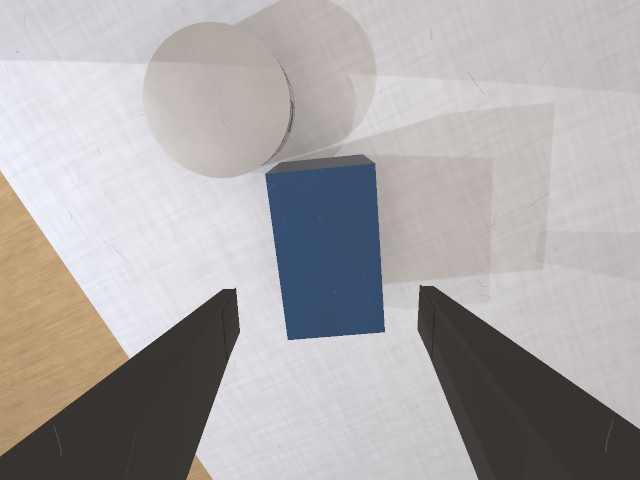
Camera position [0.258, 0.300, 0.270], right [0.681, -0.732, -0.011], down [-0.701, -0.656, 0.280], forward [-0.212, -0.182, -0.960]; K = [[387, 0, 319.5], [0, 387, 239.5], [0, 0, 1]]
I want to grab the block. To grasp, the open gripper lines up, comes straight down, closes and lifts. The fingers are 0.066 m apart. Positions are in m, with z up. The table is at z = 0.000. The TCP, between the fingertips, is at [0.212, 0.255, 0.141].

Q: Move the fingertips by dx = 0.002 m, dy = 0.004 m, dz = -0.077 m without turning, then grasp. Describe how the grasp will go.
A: It's held firmly, and lifts cleanly.

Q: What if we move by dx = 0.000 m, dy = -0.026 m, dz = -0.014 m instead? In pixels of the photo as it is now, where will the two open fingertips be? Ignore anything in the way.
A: [294, 334] and [454, 331]
